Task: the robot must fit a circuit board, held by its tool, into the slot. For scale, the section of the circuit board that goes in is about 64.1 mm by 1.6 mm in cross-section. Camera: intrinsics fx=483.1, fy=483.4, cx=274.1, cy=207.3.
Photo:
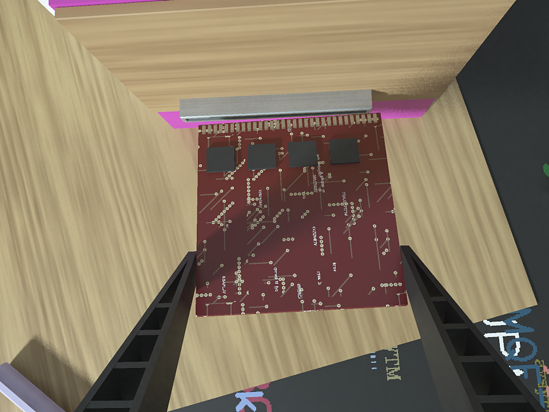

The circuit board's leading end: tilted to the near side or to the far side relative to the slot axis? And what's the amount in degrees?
far side, 15°
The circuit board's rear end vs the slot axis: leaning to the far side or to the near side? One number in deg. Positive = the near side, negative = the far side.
15
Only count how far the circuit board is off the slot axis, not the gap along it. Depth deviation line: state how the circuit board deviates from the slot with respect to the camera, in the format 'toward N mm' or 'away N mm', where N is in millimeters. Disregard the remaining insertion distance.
toward 3.3 mm
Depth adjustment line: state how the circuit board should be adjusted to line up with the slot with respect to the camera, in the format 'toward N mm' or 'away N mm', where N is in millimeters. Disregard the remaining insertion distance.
away 3.3 mm
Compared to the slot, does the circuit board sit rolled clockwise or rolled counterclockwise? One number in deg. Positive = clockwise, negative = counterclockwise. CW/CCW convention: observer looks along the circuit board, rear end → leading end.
1
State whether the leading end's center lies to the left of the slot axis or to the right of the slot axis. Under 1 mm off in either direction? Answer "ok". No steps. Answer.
right
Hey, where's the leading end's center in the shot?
(288, 119)
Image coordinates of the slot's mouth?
(275, 115)
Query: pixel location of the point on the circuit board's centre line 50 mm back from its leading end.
(297, 256)
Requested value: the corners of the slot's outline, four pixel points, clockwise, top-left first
(185, 119), (366, 110), (365, 112), (187, 121)
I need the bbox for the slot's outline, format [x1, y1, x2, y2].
[185, 110, 366, 121]
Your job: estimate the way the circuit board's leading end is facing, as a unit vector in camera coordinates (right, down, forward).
[-0.04, -0.93, 0.36]
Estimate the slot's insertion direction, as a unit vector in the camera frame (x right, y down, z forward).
[-0.03, -0.99, 0.12]
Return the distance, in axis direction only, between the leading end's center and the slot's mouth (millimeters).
2.6 mm
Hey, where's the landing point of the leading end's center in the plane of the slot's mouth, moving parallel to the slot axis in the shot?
(288, 112)
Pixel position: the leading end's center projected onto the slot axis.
(275, 122)
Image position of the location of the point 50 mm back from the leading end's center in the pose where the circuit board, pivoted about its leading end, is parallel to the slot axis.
(293, 262)
